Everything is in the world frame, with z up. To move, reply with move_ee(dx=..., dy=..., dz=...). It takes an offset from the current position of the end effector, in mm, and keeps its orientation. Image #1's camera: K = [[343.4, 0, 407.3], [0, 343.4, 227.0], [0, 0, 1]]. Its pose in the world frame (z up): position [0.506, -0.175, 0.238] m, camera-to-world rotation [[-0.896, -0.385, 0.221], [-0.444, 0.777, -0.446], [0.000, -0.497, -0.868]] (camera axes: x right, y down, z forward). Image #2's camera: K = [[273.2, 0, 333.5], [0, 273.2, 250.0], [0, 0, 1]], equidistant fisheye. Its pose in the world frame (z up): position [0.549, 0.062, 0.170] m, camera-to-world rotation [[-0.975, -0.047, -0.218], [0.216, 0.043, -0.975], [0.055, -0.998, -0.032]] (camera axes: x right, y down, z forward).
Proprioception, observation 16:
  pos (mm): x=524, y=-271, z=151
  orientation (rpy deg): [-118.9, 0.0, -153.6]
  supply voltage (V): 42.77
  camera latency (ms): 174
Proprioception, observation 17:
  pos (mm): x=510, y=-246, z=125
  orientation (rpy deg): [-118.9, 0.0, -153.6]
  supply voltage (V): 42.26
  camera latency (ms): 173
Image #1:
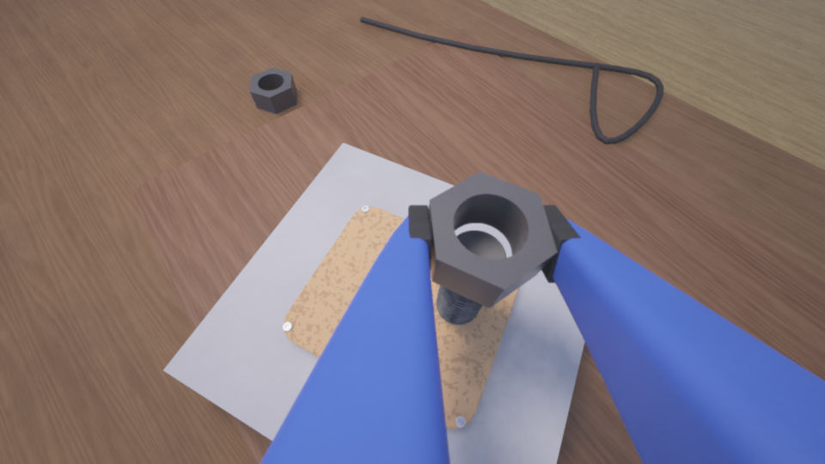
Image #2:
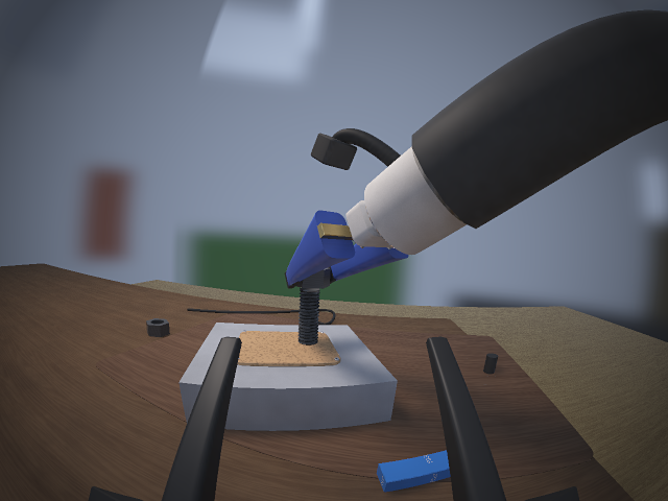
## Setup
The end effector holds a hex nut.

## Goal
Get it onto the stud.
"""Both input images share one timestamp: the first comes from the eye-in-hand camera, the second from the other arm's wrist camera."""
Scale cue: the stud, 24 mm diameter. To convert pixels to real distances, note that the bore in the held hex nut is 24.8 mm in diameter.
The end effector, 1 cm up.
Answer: move_ee(dx=0, dy=0, dz=10)

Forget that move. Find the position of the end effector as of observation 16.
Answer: x=524, y=-271, z=151
